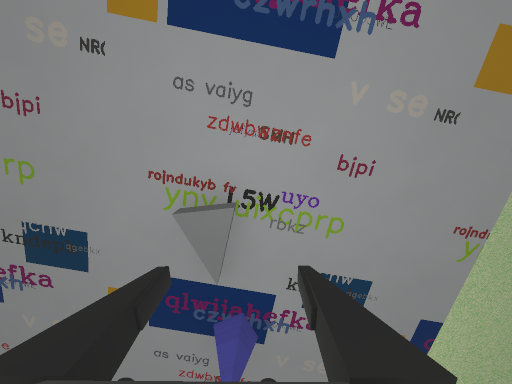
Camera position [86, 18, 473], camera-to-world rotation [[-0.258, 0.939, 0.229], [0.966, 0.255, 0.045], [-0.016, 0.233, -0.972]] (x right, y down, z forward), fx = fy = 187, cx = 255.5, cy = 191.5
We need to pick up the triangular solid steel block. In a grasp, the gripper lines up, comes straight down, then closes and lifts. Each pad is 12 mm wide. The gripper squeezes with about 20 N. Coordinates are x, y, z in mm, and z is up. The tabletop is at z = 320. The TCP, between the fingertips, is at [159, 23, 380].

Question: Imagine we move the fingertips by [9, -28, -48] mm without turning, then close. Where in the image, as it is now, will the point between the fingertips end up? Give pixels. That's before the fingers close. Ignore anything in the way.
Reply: [205, 237]

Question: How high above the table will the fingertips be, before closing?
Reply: 12 mm

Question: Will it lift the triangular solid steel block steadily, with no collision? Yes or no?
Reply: Yes

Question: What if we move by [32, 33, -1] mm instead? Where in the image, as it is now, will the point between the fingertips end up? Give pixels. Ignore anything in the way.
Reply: [273, 328]

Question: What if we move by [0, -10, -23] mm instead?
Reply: [224, 250]

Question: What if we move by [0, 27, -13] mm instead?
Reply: [276, 271]

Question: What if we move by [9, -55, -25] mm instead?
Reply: [159, 242]
